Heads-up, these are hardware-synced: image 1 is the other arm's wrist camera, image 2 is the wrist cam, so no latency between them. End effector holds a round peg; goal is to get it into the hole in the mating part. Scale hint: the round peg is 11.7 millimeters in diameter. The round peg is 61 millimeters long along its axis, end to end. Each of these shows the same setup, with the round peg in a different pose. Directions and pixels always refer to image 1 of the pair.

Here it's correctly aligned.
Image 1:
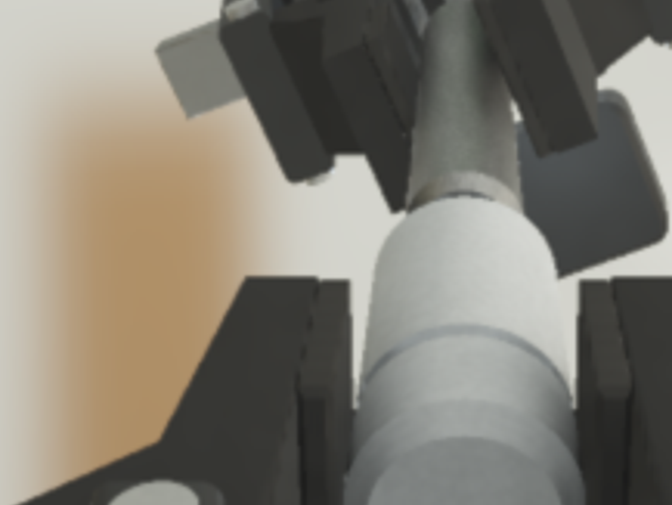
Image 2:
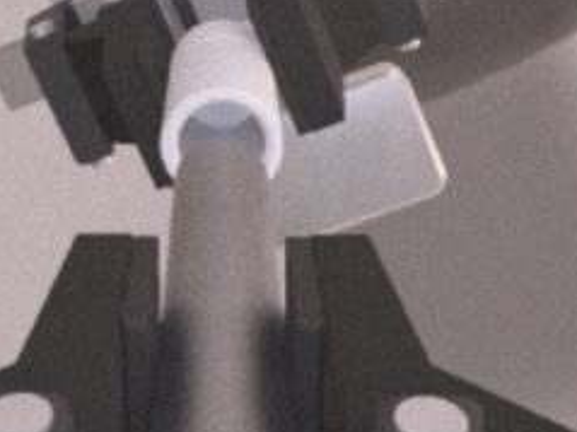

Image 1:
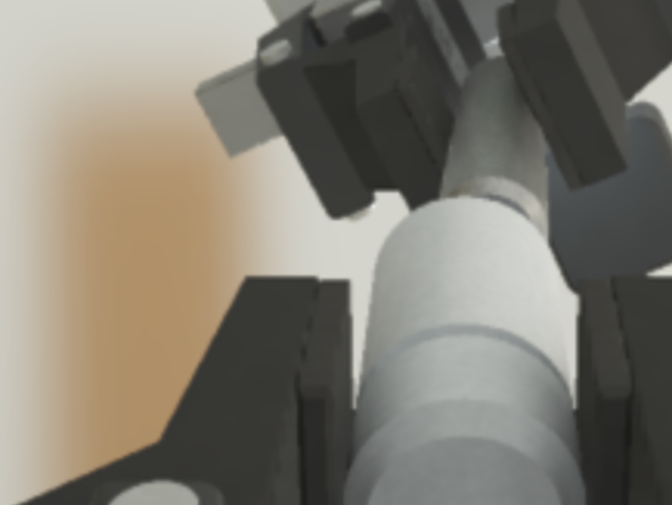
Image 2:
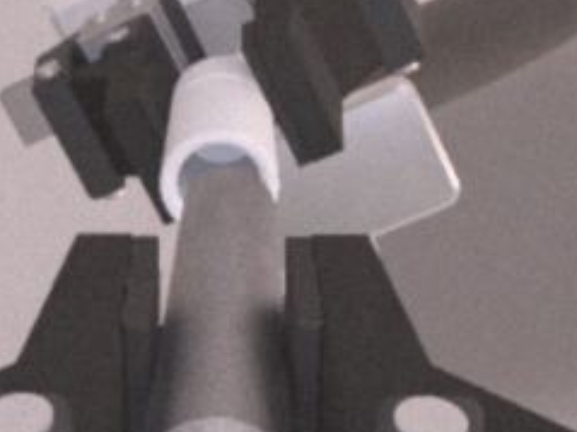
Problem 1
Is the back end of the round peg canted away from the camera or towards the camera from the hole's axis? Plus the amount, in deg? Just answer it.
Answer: 7° away

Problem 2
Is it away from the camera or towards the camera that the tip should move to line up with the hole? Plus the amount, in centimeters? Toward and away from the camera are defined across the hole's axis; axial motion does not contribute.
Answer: 0.21 cm towards

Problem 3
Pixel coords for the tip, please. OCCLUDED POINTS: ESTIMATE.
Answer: (490, 237)

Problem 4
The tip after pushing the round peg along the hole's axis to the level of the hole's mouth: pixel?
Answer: (492, 299)

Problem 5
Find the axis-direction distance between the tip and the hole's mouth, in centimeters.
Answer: 1.23

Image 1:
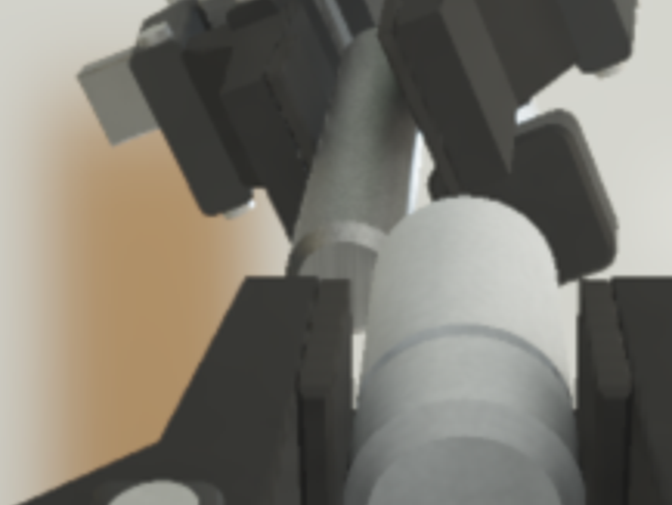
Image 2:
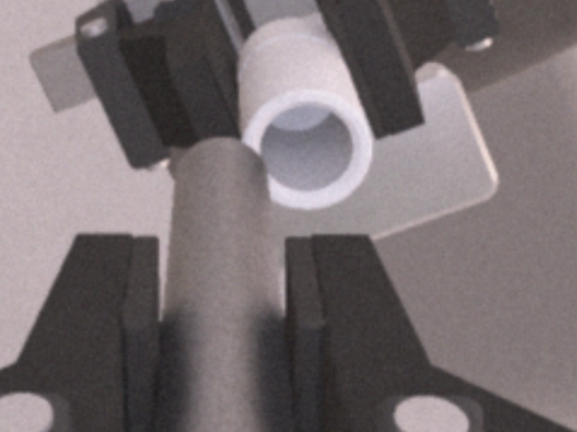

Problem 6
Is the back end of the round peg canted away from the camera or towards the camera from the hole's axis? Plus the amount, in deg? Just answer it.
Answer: 0°

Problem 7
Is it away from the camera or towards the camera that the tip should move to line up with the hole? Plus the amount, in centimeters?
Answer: 0.27 cm towards

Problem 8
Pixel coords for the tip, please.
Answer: (345, 286)

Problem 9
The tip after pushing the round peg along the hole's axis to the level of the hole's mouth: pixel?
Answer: (344, 296)

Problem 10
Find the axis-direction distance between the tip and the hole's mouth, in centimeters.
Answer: 0.19

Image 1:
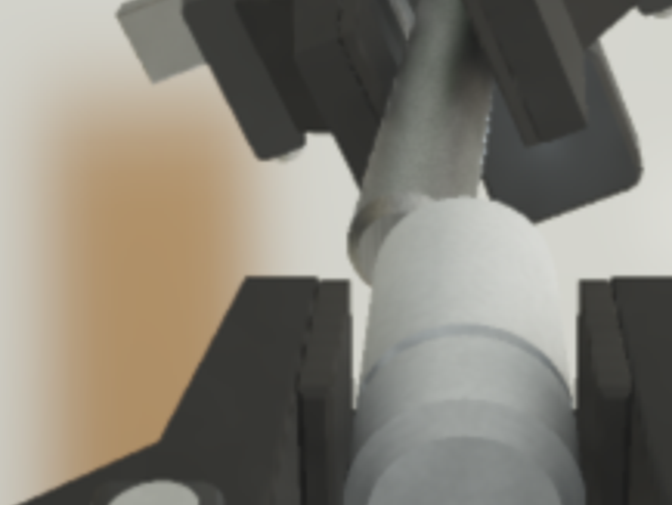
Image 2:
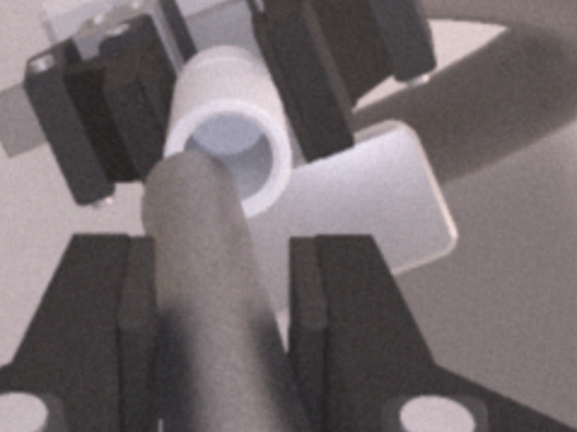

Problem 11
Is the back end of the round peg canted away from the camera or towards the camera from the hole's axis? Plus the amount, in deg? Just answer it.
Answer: 4° towards

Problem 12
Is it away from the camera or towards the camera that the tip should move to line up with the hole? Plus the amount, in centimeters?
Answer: 0.02 cm away

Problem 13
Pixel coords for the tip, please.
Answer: (405, 255)

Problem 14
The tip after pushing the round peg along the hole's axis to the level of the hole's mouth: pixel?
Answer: (404, 274)

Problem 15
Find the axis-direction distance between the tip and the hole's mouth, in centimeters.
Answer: 0.36
